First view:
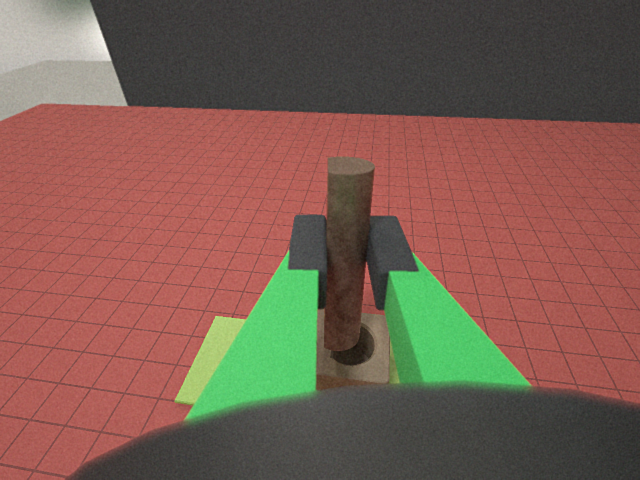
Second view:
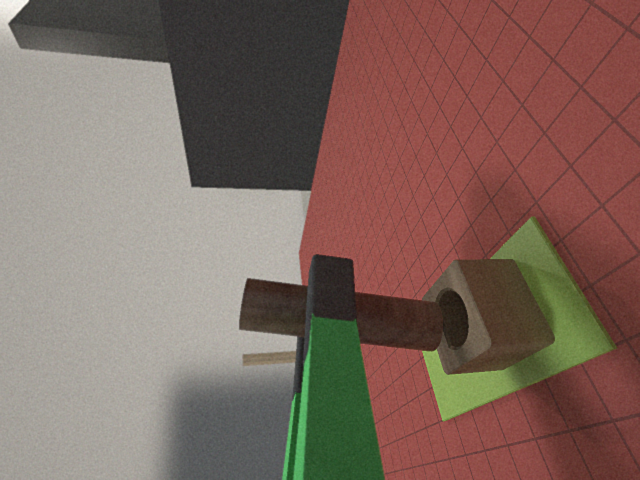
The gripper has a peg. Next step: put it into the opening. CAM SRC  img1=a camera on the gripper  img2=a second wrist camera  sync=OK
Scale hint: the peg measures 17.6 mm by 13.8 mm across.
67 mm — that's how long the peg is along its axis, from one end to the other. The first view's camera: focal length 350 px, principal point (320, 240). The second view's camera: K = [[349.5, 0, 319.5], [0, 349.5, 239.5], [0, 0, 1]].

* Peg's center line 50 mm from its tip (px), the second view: (294, 309)
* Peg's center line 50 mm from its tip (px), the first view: (342, 218)

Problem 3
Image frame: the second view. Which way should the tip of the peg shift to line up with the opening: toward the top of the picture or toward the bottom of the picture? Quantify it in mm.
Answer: Up, 2.5 mm

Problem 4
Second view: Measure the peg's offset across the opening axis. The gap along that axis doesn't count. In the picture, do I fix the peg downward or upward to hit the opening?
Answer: Fix it upward in the picture.
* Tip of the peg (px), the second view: (431, 326)

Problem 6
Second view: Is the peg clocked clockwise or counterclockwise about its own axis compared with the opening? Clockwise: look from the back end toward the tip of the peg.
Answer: Counterclockwise

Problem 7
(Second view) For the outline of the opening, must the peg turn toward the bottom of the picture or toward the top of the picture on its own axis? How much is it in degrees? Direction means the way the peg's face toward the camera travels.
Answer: Down, 9°
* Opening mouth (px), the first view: (350, 341)
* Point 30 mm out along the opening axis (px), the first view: (353, 289)

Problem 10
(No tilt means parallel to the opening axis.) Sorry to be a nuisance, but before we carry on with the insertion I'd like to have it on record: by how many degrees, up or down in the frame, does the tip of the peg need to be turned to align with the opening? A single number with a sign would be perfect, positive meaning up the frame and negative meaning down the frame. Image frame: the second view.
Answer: +9°
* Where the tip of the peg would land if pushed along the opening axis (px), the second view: (443, 325)
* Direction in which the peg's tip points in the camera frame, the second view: [0.98, 0.14, 0.10]
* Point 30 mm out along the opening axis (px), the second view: (369, 322)

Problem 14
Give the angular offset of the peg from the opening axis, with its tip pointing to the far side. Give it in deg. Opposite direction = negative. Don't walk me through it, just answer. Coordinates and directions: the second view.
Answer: -3

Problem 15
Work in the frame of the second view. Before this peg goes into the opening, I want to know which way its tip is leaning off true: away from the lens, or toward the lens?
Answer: Toward the lens

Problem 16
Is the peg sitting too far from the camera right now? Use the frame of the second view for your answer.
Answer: Yes

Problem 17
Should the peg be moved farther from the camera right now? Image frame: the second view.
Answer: No
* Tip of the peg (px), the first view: (336, 333)
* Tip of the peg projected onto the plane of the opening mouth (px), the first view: (336, 341)
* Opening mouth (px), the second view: (449, 318)

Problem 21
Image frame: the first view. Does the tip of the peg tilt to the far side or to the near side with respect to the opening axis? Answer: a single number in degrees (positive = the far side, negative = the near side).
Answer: -10
